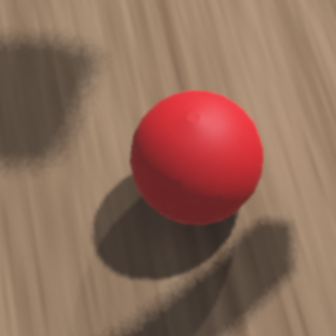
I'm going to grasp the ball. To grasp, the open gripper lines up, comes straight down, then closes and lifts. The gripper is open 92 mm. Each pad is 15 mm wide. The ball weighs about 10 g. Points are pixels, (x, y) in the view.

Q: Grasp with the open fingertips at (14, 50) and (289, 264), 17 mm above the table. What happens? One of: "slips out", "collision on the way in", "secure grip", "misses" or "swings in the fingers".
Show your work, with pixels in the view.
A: Way in: clear.
The fingers overlap it by 15 mm from their tips.
Width at the pads: 31 mm
Once gripped, the pads press on it about 10° from head-on.
Weight: about 10 g
Center of mass: (196, 157), 7 mm horizontally from the middle of where it's gripped
The pads can hold that.
Answer: secure grip
